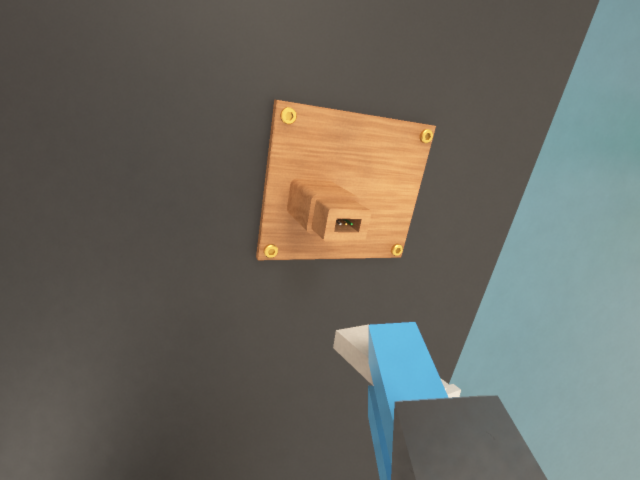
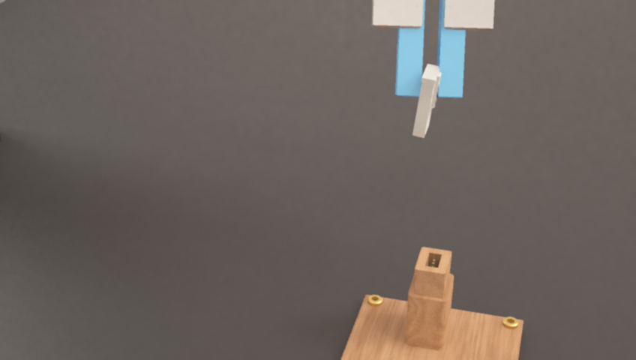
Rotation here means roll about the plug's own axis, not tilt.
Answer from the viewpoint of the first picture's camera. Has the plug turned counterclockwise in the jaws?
no
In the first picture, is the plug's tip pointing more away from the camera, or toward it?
away
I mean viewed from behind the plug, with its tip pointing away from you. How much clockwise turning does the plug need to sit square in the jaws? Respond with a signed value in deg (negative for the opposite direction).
-15
